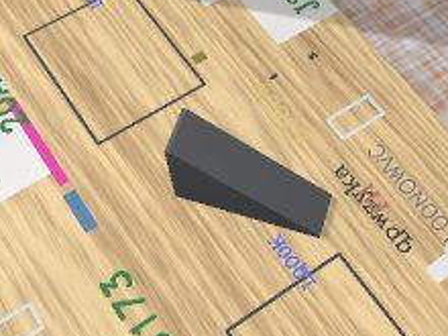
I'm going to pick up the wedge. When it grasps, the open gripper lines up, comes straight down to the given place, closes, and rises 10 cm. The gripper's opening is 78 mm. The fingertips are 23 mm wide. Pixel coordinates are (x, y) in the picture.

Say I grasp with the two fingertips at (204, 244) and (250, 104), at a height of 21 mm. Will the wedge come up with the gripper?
Yes
